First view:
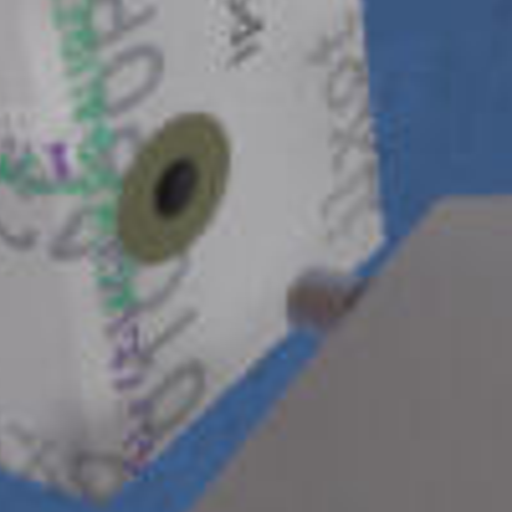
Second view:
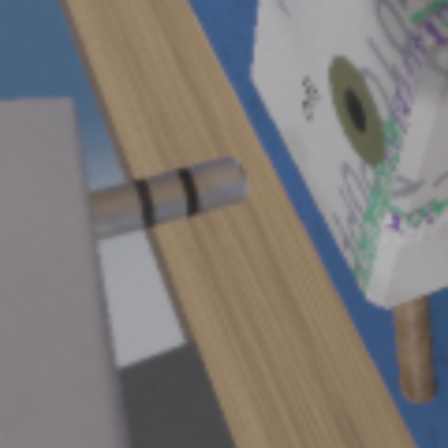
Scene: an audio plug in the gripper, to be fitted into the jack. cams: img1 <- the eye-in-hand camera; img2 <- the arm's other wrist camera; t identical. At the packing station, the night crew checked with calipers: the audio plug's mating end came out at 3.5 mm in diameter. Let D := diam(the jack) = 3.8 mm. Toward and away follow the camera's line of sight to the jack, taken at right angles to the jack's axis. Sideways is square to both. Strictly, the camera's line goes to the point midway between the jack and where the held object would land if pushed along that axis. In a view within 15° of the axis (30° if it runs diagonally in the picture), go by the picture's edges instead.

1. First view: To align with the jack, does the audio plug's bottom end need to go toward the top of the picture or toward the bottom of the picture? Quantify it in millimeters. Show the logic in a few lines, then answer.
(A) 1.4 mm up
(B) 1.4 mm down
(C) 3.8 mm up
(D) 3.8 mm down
Tip at (298, 294), jack at (175, 187)
Gap along the axis ≈ 12.2 mm
Pushed straight in, it lands at (135, 247)
Its miss has a component of 69.4 px toward the bottom of the picture
Scale that way ≈ 18.22 px/mm
Offset = 69.4 / 18.22 = 3.8 mm
Final answer: C
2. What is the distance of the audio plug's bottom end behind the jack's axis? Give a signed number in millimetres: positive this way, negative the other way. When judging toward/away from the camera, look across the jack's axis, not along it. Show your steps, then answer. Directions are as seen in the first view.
The first view: tip at (298, 294), jack at (175, 187)
The second view: tip at (242, 177), jack at (355, 110)
Let g be the gap along the axis, d the offset away from the first view's camera, and s the offset downward in the first view
s ≈ 3.8 mm
In the first view it looks 8.6 mm out along the axis: 0.77 g + 0.64 d - 0.02 s = 8.6
In the second view it looks 2.1 mm across the axis (down is positive): -0.97 d + 0.24 s = 2.1
Solving: g = 12.3 mm, d = -1.2 mm
Final answer: -1.2
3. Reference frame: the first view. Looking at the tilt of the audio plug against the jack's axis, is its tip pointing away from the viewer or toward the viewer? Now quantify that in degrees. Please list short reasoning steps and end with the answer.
Tip at (298, 294)
10 mm back along its center line: (449, 337)
If it were straight, that would be at (444, 336)
The difference has a component of 5.3 px away from the viewer
At about 8.87 px/mm, that's 5.3 / 8.87 = 0.6 mm
Its back end leans asin(0.6 / 10) = 3° that way, so its tip points toward the viewer
Final answer: 3° toward
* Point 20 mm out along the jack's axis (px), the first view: (446, 259)
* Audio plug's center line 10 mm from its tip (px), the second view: (119, 209)
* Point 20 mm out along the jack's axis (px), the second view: (133, 182)
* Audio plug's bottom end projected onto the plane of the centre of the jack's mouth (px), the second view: (379, 131)
